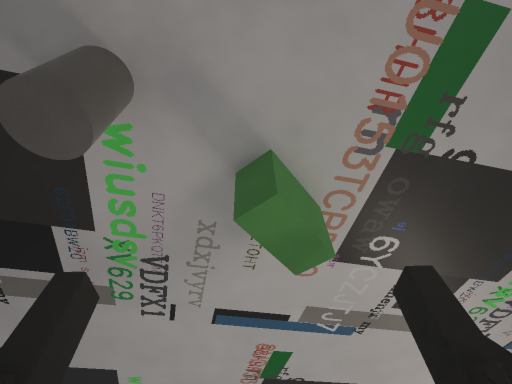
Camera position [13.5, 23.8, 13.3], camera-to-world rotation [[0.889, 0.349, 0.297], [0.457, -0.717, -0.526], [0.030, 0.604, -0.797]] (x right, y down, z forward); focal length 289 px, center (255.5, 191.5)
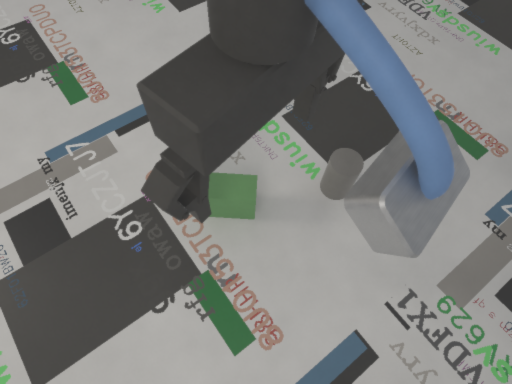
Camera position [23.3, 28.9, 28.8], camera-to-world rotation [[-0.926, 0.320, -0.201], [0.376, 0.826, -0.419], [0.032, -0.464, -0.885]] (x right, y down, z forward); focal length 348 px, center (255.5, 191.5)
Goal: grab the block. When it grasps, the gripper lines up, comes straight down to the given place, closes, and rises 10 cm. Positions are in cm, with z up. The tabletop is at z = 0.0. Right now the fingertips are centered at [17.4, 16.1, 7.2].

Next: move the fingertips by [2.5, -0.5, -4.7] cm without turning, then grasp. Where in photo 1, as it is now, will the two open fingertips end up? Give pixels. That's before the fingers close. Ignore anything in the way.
[183, 223] and [389, 220]

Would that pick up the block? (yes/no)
yes

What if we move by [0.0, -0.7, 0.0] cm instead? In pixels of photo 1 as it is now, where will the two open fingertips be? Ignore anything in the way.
[90, 296] and [384, 290]
